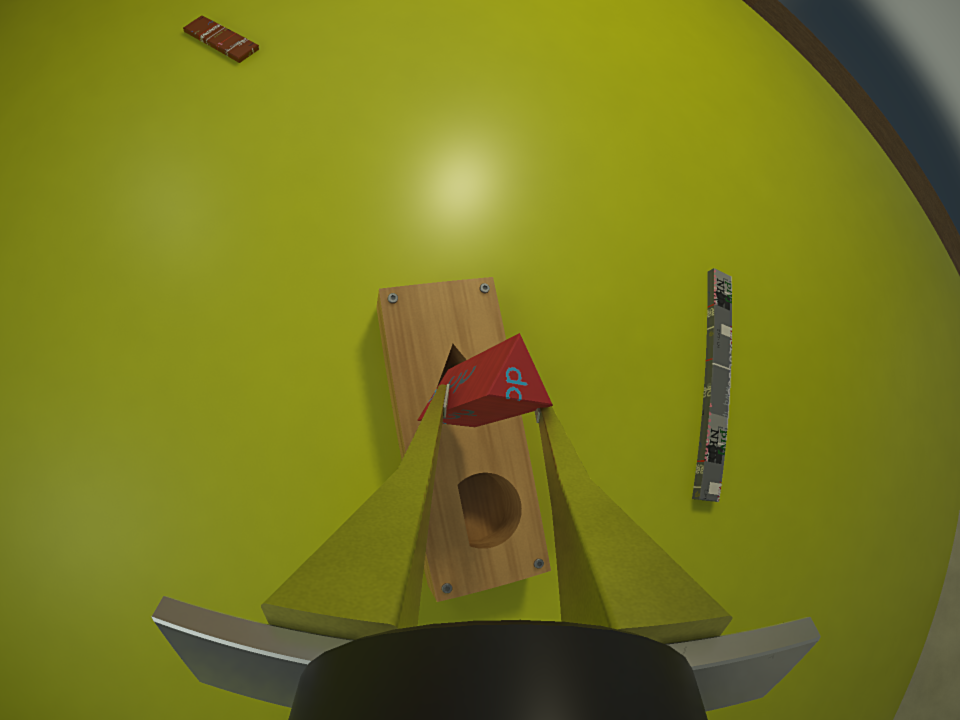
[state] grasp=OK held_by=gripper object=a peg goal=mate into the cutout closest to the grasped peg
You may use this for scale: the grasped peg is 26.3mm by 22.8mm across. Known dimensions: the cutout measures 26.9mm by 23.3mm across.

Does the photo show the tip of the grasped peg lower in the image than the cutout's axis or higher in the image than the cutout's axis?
Lower
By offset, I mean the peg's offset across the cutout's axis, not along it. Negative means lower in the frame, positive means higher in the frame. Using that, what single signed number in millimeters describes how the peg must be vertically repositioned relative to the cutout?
+14.2 mm
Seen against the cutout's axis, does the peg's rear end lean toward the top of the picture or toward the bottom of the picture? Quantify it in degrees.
5° up
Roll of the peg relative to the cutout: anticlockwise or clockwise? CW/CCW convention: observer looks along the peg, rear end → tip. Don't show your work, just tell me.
Clockwise
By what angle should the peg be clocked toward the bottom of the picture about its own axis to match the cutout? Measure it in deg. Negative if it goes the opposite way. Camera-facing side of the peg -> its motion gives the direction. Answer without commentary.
14
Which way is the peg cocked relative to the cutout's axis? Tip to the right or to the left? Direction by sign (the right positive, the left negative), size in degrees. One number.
-17
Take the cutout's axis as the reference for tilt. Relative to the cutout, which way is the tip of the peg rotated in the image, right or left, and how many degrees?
Left, 17 degrees
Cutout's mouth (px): (459, 377)
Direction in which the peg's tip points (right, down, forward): [-0.53, 0.26, 0.81]
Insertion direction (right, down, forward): [-0.25, 0.19, 0.95]
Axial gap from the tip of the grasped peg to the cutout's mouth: 1.28 cm
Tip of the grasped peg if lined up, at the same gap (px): (465, 372)
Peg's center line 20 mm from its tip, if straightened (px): (457, 400)
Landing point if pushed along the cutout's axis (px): (441, 408)
